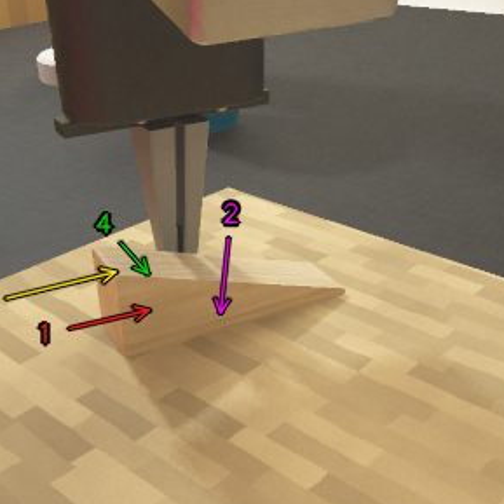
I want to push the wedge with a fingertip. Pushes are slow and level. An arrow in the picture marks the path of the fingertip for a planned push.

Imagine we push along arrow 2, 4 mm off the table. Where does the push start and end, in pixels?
From [228, 237] to [220, 313]

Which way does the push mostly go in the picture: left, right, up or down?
down

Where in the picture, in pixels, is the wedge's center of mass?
[194, 292]

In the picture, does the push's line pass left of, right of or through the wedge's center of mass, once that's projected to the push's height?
Right of it

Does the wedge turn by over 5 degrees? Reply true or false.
true
